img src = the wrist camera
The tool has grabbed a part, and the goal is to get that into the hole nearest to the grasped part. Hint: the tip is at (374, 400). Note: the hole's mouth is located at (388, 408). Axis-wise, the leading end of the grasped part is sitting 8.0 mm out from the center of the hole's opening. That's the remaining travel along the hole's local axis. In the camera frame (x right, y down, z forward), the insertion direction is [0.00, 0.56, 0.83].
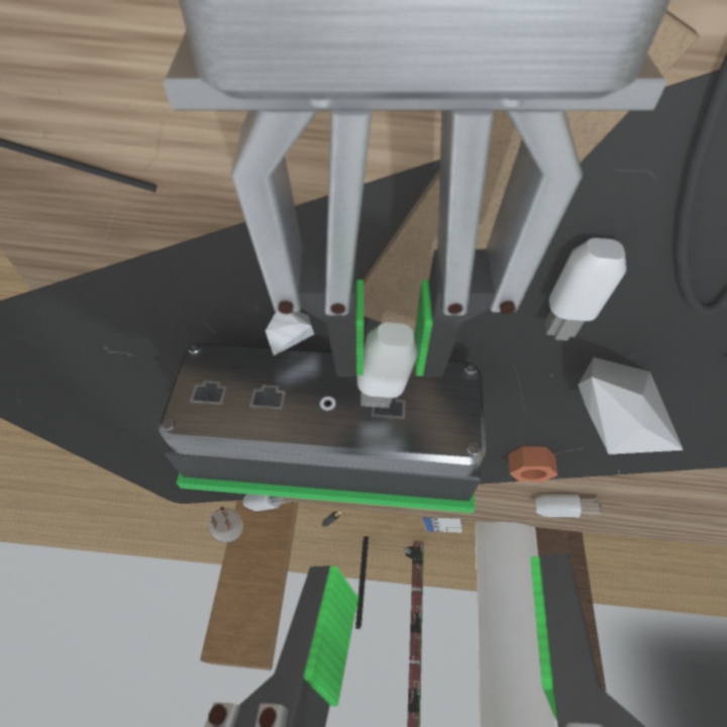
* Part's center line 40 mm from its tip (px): (392, 344)
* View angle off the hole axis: 29 deg
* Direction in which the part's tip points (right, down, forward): [-0.14, 0.55, 0.82]
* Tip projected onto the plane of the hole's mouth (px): (374, 409)
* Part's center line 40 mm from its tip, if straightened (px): (376, 343)

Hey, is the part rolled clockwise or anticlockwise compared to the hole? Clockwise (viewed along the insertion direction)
Anticlockwise

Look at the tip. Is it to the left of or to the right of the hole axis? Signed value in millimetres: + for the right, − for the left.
-6.2

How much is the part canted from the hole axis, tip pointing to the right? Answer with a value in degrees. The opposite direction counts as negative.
-8

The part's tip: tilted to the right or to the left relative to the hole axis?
Left
